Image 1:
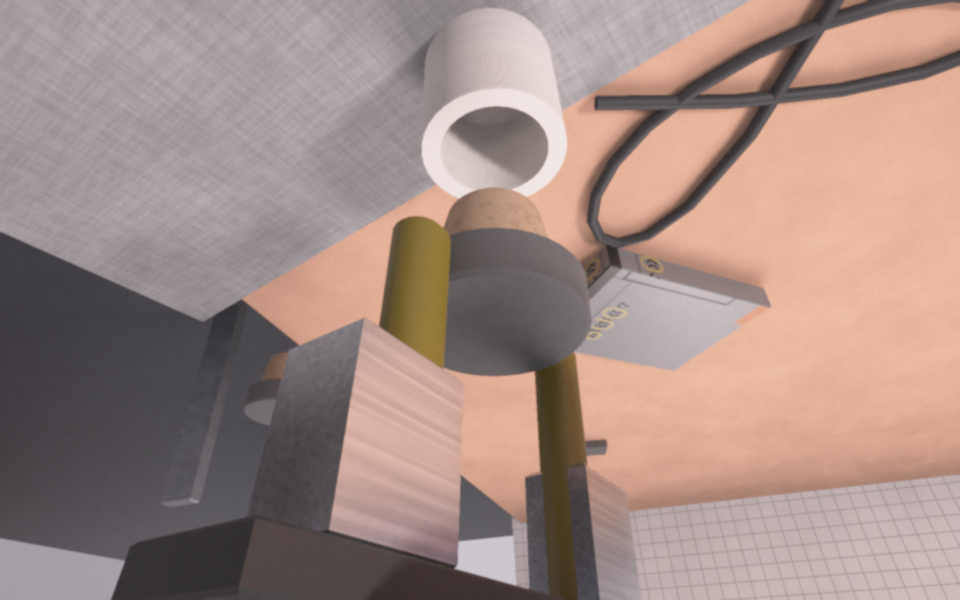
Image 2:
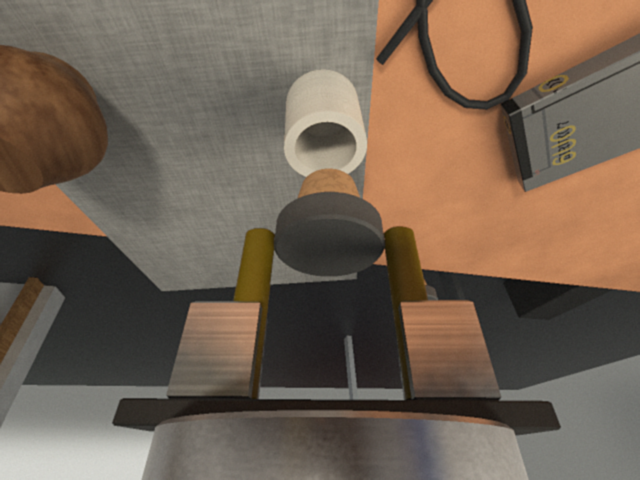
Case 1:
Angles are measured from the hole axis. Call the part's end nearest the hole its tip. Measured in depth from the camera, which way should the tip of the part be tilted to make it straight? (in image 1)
Toward the camera

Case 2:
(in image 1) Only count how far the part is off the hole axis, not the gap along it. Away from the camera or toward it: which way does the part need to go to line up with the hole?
toward

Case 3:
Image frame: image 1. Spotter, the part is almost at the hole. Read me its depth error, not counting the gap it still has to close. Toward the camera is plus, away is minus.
-0.7 mm

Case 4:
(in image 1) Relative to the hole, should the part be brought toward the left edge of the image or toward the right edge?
It should be brought toward the right edge.

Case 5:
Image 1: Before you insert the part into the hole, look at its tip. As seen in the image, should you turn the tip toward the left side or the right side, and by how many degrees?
The left side, 2.5 degrees

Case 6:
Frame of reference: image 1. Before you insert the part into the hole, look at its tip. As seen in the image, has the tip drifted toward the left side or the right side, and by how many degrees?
The right side, 2.5 degrees

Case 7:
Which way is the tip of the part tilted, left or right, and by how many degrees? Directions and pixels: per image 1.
Right, 2.5 degrees
